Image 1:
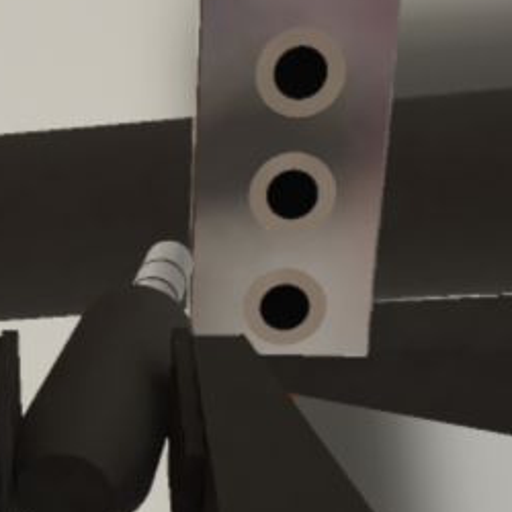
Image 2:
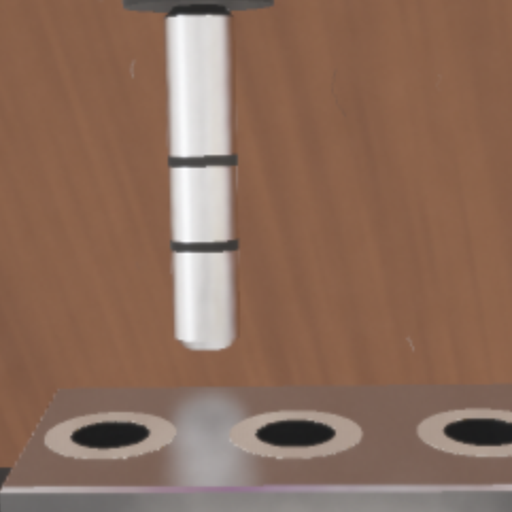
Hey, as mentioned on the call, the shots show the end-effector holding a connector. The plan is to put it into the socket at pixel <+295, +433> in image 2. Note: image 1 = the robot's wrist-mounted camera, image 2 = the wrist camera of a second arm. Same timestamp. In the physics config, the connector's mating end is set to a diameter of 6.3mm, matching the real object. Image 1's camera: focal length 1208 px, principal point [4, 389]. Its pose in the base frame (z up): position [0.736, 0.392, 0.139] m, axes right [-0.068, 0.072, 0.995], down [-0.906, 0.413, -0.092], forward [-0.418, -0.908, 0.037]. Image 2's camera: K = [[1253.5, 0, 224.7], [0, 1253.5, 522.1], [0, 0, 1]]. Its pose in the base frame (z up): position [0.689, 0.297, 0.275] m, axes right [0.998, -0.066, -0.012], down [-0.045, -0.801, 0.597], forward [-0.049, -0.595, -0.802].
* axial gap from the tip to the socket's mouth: 3 mm
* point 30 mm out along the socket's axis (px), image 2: [292, 56]
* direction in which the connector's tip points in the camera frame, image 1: [0.25, -0.39, 0.89]
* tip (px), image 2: [207, 345]
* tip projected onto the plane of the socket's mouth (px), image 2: [208, 376]

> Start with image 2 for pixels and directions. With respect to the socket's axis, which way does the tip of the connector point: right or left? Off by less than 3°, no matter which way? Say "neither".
neither
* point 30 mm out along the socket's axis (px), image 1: [313, 262]

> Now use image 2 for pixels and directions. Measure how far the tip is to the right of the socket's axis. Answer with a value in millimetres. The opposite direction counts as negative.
-8

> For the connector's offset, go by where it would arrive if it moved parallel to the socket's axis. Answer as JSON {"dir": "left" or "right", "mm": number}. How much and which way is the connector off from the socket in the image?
{"dir": "left", "mm": 8}
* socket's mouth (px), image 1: [292, 194]
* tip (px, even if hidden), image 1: [170, 261]
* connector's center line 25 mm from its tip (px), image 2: [200, 67]
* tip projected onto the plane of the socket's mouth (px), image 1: [170, 255]

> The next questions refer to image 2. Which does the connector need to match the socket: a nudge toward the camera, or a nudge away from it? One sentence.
It needs a nudge toward the camera.

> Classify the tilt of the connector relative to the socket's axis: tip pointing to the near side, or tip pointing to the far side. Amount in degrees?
near side, 7°
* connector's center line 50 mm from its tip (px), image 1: [104, 411]
